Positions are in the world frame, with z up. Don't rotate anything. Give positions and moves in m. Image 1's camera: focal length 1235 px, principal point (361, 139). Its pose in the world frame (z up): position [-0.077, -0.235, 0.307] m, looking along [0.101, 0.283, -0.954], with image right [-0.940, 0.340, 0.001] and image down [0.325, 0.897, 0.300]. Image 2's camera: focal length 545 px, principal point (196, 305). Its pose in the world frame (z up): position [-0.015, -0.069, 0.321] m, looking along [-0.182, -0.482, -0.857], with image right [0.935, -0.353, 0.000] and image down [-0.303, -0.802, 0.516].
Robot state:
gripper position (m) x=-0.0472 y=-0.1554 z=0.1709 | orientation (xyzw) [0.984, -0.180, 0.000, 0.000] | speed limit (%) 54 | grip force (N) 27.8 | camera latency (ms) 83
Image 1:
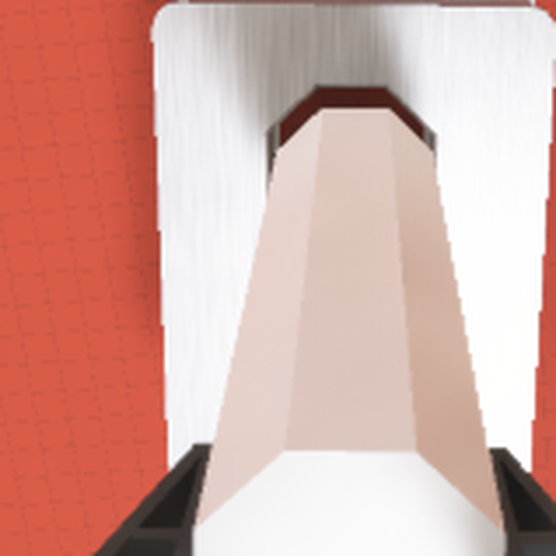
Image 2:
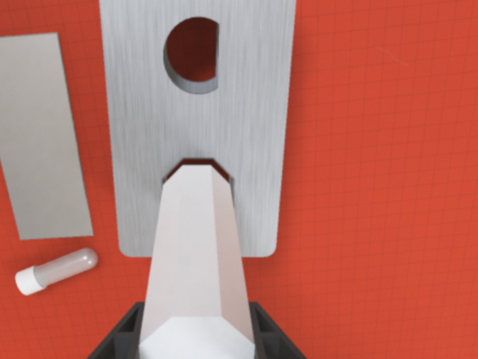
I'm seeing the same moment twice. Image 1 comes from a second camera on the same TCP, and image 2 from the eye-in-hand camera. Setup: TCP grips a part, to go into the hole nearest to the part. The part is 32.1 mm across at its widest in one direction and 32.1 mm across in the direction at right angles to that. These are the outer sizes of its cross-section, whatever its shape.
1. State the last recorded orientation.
[0.984, -0.180, 0.000, 0.000]

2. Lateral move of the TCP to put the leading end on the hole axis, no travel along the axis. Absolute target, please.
x=-0.0467 y=-0.1563 z=0.1709

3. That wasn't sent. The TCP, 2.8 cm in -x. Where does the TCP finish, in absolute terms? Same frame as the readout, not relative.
x=-0.0752 y=-0.1554 z=0.1709
